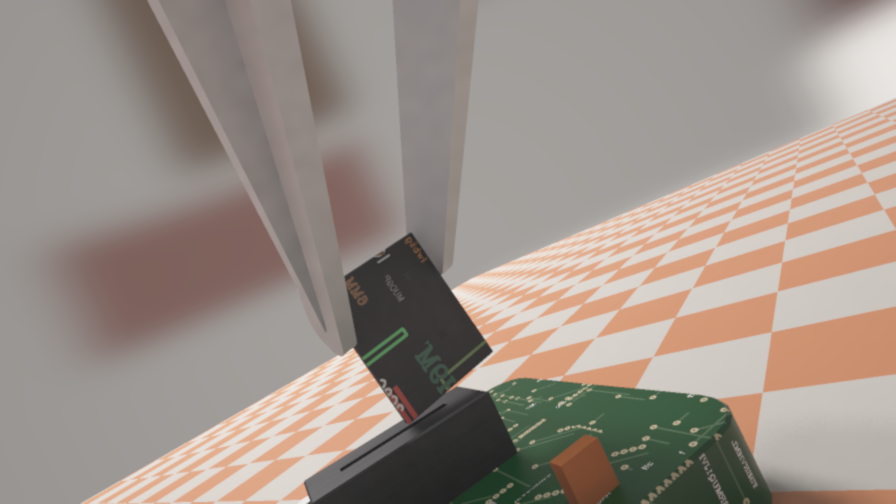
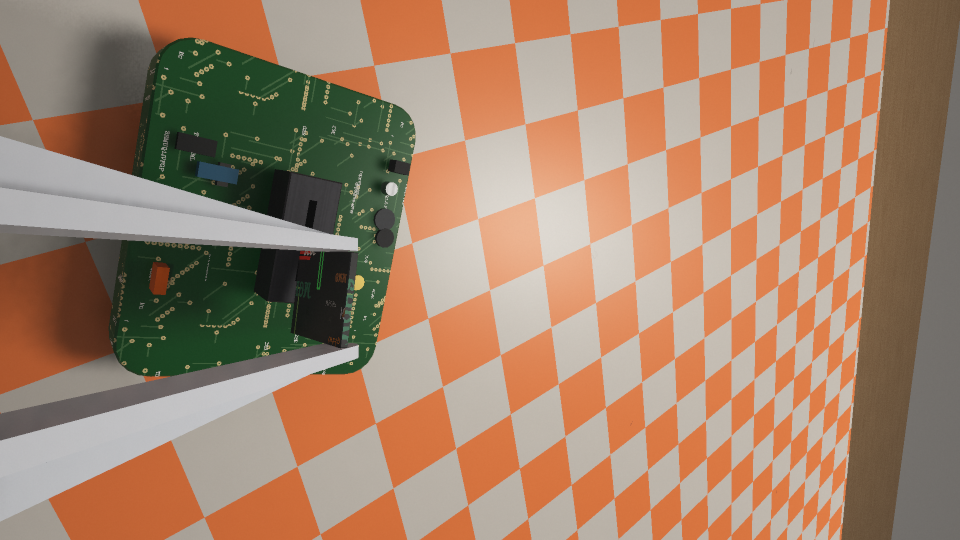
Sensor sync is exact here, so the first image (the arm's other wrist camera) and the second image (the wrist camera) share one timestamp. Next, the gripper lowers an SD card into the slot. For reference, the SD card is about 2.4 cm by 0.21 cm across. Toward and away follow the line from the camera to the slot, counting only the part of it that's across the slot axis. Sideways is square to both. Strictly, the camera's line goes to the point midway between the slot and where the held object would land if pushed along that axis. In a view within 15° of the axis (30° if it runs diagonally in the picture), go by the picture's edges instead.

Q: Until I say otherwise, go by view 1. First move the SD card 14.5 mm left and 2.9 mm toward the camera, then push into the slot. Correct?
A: No. Swing the SD card's rear end 9 degrees right, pivoting on its leading end. Then make that move, and slide it straight in.
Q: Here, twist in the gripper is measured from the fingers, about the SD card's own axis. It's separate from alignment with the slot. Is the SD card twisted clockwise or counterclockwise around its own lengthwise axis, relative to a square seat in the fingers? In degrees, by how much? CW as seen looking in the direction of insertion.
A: 6 degrees clockwise
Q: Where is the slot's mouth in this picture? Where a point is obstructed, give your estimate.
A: (395,435)
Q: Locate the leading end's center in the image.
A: (451,386)
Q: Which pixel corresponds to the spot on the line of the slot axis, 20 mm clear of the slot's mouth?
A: (352,345)
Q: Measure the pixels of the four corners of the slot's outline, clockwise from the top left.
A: (339,469), (443,403), (447,404), (341,471)
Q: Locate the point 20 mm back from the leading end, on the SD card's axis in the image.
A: (397,309)
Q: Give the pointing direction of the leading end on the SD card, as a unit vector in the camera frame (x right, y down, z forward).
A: [0.56, 0.82, 0.04]
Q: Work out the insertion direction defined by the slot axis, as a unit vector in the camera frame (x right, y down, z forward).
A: [0.44, 0.90, -0.01]
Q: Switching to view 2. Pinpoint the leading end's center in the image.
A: (298,291)
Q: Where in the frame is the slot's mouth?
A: (306,241)
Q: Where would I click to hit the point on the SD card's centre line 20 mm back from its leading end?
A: (328,296)
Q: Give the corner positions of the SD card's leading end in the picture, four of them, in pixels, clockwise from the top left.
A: (300,250), (306,251), (297,332), (290,332)
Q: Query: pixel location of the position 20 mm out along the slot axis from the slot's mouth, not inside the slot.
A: (333,252)
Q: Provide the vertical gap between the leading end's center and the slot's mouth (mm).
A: 2.7
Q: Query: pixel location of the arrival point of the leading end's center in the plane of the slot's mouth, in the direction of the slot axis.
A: (295,289)
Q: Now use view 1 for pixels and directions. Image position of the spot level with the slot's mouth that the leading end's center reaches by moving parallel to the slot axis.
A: (456,397)
